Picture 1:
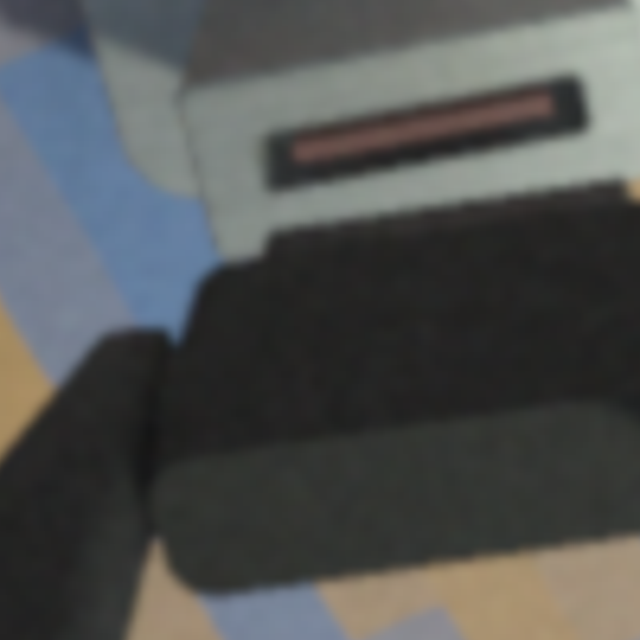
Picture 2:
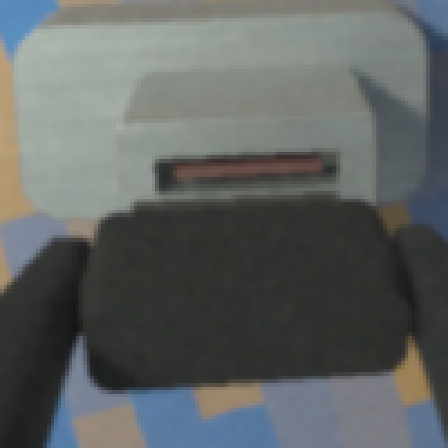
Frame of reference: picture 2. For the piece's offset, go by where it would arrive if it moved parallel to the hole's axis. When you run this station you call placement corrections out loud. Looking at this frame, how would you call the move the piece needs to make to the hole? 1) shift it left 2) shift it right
2

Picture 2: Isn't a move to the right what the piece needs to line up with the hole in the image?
Yes

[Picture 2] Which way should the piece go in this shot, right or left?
It should go right.

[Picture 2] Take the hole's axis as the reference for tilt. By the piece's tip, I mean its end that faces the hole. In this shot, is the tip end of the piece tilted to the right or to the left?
It's tilted to the left.

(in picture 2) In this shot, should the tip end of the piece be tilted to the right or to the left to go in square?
It should be tilted to the right.

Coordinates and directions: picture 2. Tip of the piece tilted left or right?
Left
